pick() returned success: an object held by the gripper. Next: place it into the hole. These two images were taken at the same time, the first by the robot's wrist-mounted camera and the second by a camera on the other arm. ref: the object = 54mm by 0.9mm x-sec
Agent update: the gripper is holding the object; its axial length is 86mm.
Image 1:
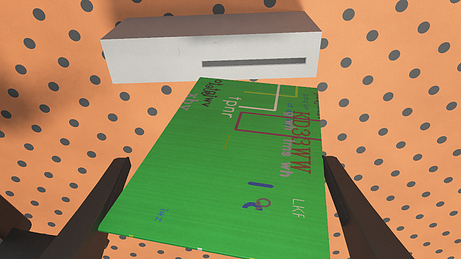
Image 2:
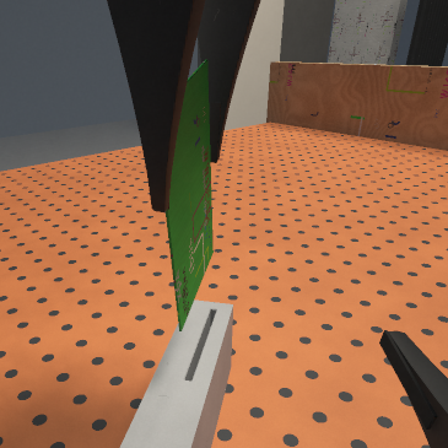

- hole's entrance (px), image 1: (253, 62)
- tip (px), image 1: (257, 83)
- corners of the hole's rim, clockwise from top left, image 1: (201, 61), (305, 57), (305, 63), (202, 67)
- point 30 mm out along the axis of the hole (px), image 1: (257, 86)
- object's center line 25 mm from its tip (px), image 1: (248, 111)
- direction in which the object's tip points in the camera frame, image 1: [0.20, -0.57, 0.80]
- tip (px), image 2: (198, 288)
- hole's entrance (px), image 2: (202, 340)
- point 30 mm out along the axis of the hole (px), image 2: (201, 287)
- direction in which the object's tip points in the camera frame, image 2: [0.06, 0.73, 0.68]
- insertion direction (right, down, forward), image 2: [0.02, 0.85, 0.53]
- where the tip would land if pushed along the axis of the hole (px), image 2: (198, 340)
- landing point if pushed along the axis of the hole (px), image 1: (253, 59)
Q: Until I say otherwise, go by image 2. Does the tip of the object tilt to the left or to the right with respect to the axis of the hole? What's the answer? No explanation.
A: right
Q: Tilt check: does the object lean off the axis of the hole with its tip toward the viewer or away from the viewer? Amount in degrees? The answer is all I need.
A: 11° away
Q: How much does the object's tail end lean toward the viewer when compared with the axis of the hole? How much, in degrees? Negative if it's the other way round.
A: 11
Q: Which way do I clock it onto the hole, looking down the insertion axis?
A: Counterclockwise
